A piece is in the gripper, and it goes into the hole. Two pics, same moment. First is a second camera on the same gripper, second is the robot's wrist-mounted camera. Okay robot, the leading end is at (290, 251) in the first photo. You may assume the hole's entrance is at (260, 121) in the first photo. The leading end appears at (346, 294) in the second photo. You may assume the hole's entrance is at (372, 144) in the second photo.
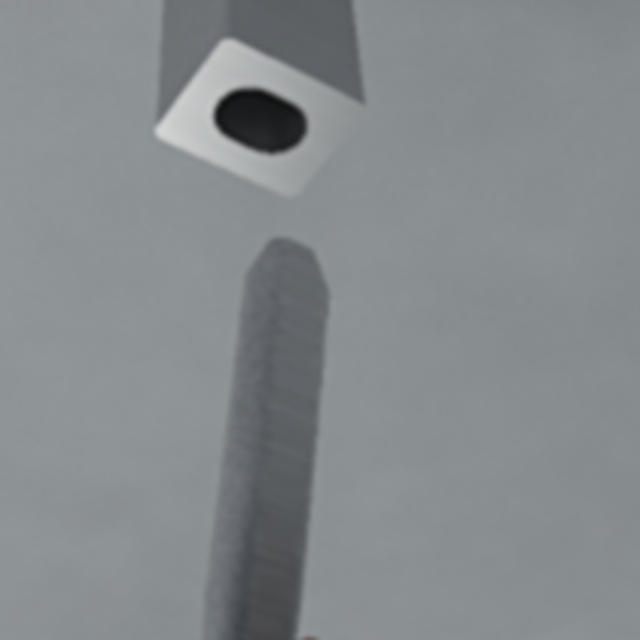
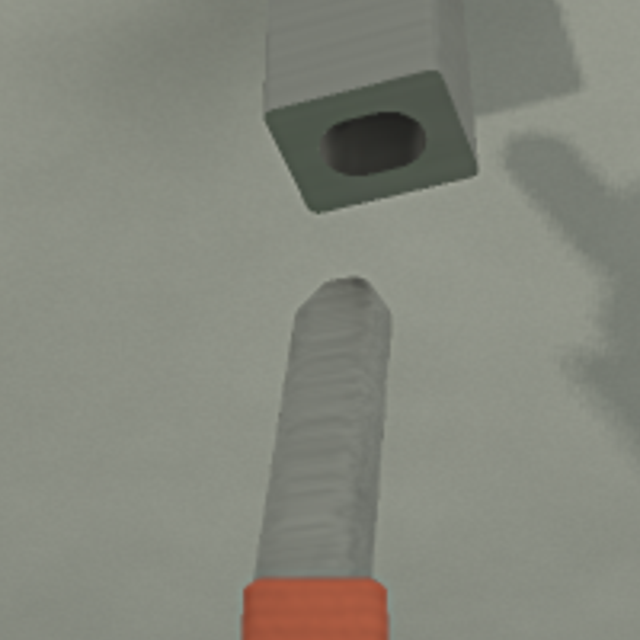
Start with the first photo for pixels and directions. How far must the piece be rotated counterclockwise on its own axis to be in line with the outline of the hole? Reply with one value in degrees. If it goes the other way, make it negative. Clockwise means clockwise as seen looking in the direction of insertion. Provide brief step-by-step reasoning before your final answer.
Across its leading end, its midline runs from (269, 240) to (312, 262)
Matched to the hole, that would run from (267, 241) to (313, 261)
So it's rolled about 4° clockwise
Answer: +4
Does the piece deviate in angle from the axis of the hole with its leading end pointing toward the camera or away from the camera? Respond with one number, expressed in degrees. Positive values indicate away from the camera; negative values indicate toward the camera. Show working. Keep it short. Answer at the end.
If it were straight, the piece would be seen about 43° from end-on
It's seen about 55° from end-on
Its rear end leans 55 - 43 = 12° away from the camera, so its leading end points toward the camera
Answer: -12
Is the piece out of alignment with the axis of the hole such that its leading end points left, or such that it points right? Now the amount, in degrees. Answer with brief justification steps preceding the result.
Leading end at (290, 251)
30 mm back along its center line: (259, 545)
If it were straight, that would be at (302, 509)
The difference has a component of 45.1 px left
At about 12.26 px/mm, that's 45.1 / 12.26 = 3.7 mm
Its rear end leans asin(3.7 / 30) = 7° that way, so its leading end points right
Answer: Right, 7 degrees
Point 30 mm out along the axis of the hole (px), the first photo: (267, 335)
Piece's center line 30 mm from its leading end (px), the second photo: (317, 539)
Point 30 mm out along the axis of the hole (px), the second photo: (381, 400)
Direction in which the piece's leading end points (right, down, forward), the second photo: [0.08, -0.50, 0.86]
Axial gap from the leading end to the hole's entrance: 17.8 mm
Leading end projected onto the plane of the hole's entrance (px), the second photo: (343, 151)
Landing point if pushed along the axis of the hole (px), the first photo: (284, 132)
